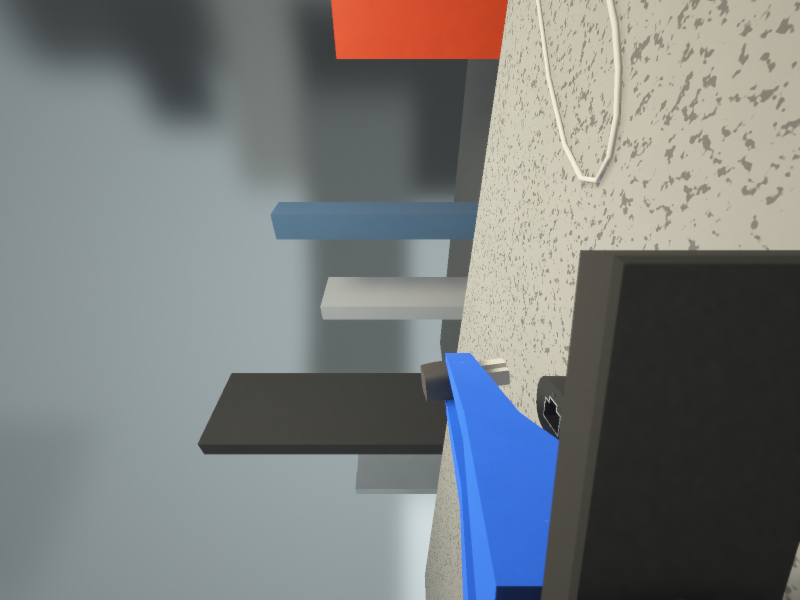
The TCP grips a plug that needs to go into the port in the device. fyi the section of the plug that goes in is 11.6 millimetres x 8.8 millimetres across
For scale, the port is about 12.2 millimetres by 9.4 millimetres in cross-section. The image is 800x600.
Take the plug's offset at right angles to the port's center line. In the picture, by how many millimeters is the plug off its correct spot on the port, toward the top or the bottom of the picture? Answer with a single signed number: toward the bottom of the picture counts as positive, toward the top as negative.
-17.2 mm

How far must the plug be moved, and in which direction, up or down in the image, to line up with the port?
17.2 mm down

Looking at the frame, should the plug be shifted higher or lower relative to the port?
Lower

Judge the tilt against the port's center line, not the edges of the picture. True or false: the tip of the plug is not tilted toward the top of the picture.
False

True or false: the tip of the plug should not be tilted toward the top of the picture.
True

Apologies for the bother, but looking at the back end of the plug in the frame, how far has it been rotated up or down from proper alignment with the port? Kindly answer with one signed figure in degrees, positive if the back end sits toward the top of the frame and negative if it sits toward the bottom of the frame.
-8°

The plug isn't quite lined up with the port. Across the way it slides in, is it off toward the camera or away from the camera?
away

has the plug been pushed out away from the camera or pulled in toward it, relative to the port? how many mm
pushed out away from the camera, 25.8 mm

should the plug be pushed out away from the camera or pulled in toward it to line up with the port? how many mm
pulled in toward the camera, 25.8 mm
